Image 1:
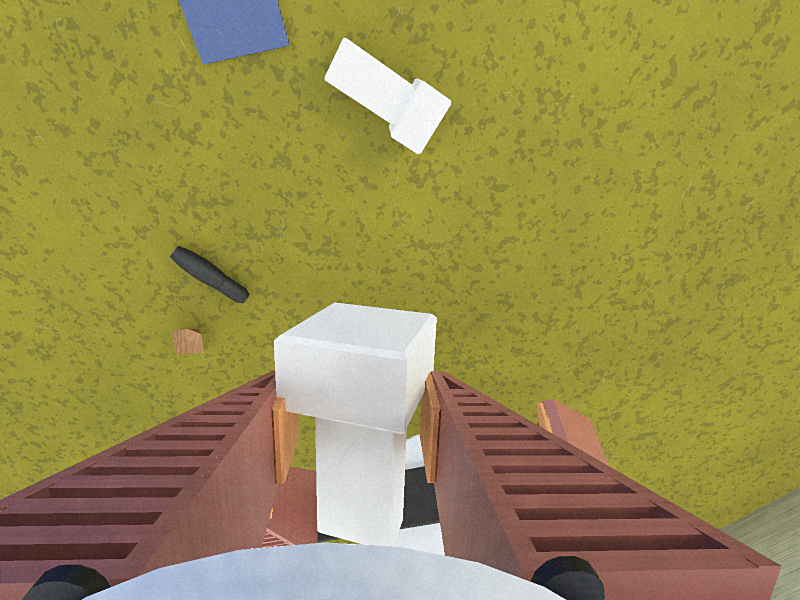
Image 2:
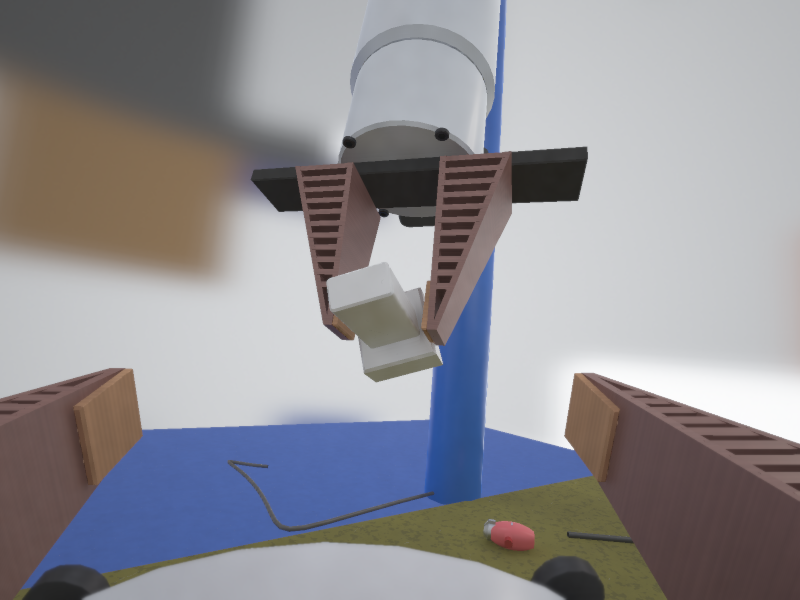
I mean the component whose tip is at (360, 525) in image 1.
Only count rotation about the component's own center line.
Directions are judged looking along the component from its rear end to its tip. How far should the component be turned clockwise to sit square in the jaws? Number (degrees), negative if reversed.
-19
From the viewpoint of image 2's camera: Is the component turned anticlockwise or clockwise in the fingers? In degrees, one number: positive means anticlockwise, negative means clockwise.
19
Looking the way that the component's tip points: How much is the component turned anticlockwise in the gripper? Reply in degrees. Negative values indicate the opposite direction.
-19
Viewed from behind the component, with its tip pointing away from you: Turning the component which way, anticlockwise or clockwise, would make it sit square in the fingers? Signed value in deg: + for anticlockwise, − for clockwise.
19
